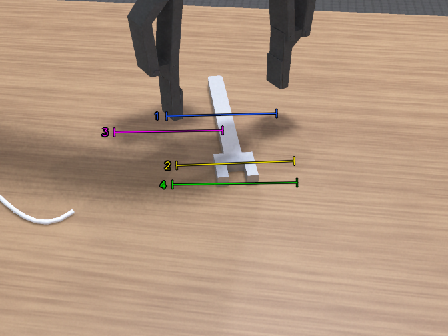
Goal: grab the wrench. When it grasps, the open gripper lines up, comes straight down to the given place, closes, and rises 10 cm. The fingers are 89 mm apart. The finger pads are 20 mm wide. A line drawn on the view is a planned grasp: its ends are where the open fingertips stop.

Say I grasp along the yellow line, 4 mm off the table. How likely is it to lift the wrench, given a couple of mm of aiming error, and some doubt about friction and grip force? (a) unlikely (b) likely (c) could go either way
b
